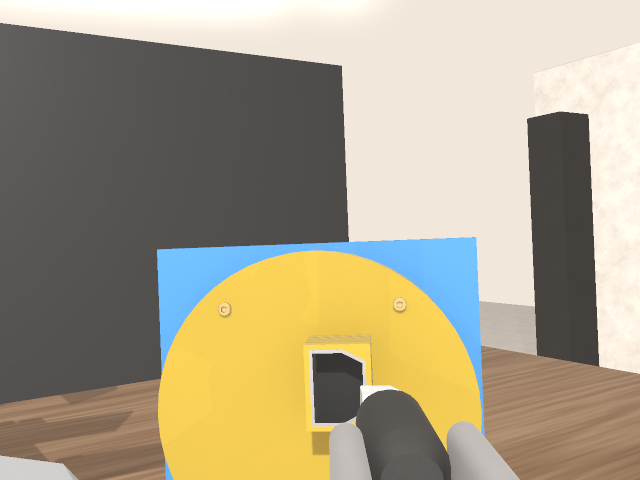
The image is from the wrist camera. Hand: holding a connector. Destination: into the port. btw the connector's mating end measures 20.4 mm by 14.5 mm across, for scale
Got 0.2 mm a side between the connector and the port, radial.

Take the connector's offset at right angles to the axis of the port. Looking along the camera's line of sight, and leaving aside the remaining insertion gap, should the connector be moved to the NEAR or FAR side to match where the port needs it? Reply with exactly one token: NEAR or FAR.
NEAR
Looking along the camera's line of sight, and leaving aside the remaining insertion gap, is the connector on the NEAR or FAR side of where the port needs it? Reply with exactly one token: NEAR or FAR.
FAR
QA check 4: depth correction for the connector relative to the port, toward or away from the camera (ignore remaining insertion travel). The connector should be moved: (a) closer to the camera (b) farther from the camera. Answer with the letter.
a
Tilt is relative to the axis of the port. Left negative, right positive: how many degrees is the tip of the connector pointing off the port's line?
-5.3°
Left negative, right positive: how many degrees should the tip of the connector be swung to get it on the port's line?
5.3°
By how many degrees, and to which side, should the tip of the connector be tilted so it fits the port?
5.3° to the right
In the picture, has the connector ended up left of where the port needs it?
No
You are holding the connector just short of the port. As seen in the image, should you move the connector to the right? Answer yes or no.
No
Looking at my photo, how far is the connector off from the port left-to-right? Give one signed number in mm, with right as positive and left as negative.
+14.7 mm
